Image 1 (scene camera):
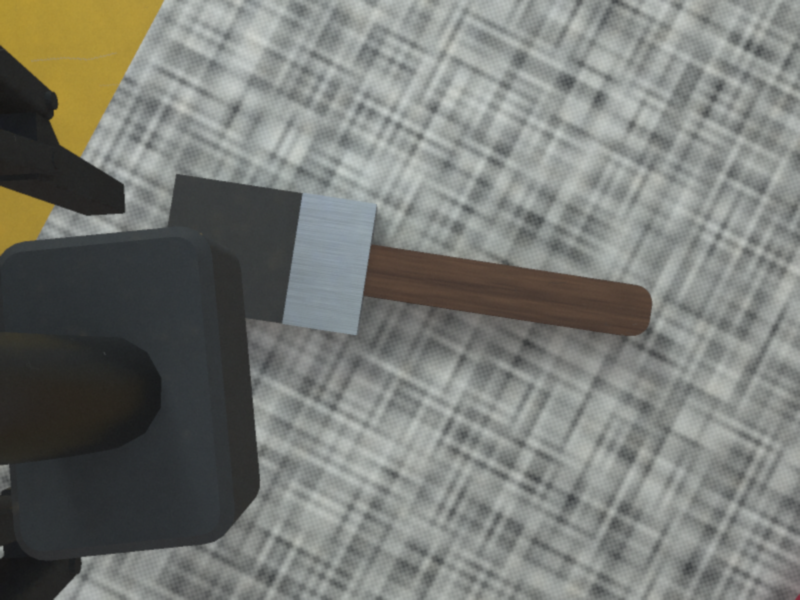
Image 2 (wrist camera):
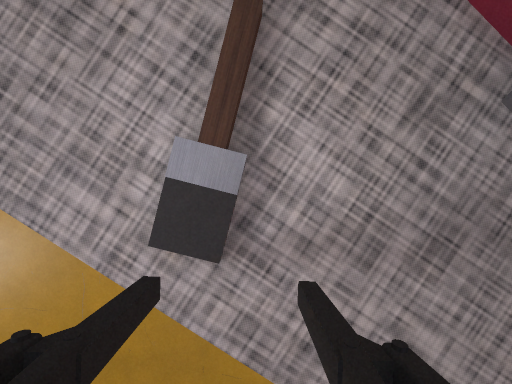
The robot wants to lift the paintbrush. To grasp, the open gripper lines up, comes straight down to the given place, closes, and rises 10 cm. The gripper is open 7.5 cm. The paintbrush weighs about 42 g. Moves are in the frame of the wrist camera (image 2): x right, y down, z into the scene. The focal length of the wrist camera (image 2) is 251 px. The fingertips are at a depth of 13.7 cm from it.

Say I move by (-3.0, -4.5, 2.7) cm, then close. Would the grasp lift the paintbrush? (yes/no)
yes

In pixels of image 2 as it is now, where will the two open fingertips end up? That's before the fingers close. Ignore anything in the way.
(129, 202) and (244, 207)

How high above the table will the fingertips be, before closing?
0.5 cm

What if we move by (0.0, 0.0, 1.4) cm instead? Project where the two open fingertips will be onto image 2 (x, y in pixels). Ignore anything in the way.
(169, 279) and (293, 283)

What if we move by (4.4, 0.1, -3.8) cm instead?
(236, 329) and (425, 334)

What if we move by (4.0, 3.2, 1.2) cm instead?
(235, 335) and (361, 338)

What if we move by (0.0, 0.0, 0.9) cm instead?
(165, 283) and (294, 287)

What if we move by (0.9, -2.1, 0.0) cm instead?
(177, 249) and (314, 254)

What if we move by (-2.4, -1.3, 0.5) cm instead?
(120, 262) and (253, 267)

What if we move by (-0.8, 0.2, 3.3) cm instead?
(166, 272) and (277, 275)

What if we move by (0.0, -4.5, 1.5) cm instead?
(169, 205) and (293, 209)
